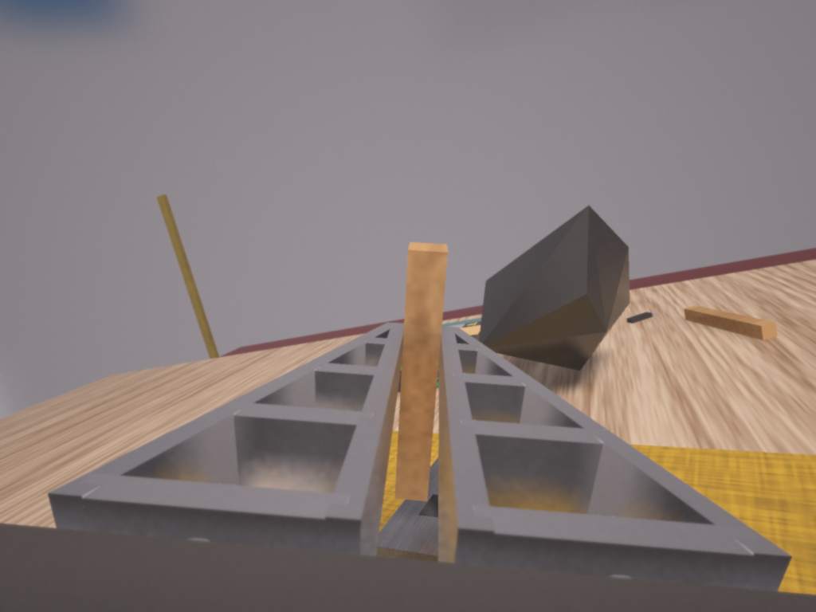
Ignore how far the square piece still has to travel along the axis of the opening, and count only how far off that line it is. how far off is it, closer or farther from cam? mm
closer, 2.6 mm

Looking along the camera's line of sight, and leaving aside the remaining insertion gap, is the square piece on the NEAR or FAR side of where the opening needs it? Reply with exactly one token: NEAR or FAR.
NEAR

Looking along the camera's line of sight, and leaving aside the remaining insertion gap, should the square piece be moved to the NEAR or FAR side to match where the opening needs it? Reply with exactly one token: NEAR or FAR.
FAR

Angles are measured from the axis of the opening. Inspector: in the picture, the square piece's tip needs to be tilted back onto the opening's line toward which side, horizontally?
Right

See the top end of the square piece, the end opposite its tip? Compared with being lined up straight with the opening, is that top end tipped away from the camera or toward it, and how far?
Toward the camera, 12 degrees.

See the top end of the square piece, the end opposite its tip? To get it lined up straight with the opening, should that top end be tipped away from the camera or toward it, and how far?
Away from the camera, 12 degrees.

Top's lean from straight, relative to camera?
12° toward the camera.

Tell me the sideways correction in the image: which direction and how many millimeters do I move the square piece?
Right, 6.7 mm

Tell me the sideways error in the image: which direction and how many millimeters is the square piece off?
Left, 6.7 mm

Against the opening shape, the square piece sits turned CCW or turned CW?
CCW

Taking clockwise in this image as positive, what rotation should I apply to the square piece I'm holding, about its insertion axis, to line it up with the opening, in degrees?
+25°

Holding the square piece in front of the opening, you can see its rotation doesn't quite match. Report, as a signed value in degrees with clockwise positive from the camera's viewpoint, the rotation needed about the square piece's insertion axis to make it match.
+25 degrees
